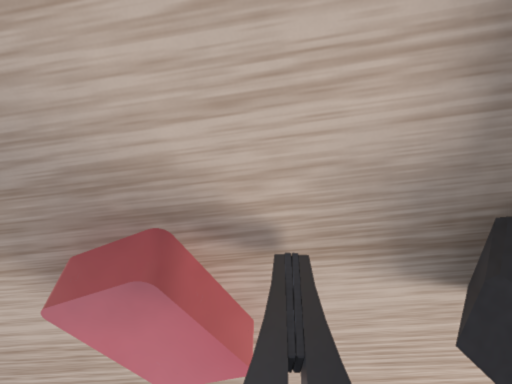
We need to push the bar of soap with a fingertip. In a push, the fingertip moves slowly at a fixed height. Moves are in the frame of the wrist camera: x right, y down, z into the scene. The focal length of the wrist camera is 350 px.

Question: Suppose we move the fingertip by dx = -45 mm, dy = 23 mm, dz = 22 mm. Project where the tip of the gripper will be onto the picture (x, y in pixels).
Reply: (179, 305)

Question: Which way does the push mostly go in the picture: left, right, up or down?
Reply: left

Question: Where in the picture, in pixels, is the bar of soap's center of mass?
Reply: (163, 319)

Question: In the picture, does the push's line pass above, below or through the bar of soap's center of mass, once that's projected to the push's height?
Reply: Through it

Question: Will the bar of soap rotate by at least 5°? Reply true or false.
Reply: false

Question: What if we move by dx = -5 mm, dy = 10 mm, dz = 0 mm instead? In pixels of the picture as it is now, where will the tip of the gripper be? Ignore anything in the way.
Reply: (276, 290)

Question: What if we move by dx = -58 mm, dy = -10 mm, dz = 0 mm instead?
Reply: (132, 234)

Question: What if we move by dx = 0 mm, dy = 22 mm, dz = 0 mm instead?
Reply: (291, 323)
